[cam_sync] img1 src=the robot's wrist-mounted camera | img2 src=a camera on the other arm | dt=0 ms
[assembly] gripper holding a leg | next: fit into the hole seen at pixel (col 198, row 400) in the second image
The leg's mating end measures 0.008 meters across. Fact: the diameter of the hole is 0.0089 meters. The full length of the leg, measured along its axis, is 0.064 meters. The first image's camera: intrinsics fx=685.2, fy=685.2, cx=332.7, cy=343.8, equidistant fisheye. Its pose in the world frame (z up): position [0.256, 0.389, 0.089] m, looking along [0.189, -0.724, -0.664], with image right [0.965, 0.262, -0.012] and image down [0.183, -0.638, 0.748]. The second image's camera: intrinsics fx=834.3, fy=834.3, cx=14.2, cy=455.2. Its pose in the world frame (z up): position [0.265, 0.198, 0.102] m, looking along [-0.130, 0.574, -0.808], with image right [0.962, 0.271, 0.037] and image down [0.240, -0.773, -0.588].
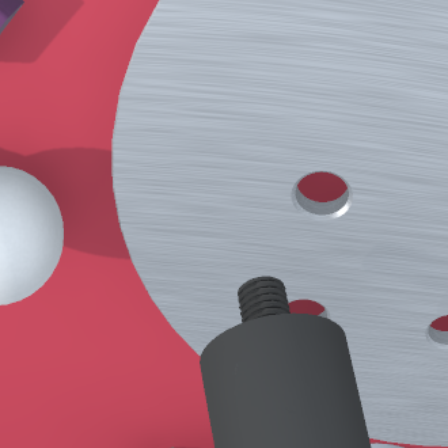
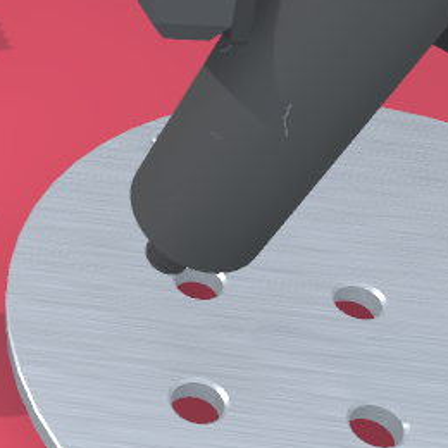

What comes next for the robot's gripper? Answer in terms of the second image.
Swing the leg's back end 16° to the left and 9° away from the viewer, pivoting on its tip. Shift the leg 11.6 mm to the right and 17.6 mm toward the viewer. Then slide it straight in.
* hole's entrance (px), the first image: (304, 317)
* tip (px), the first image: (260, 289)
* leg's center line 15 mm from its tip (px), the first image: (276, 370)
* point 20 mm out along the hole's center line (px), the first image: (299, 399)
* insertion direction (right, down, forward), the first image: [0.01, -0.75, 0.66]
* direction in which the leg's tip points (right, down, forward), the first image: [-0.21, -0.86, 0.46]
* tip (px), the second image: (166, 256)
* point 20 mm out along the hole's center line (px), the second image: (227, 313)
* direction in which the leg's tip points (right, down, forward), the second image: [-0.26, 0.37, 0.89]
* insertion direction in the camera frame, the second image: [-0.04, 0.59, 0.81]
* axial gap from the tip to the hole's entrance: 13.1 mm
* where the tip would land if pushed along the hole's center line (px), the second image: (152, 312)
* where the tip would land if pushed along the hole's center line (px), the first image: (267, 237)
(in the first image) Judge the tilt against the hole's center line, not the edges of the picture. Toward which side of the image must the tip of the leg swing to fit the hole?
Right
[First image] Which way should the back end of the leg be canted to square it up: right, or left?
It should be canted left.
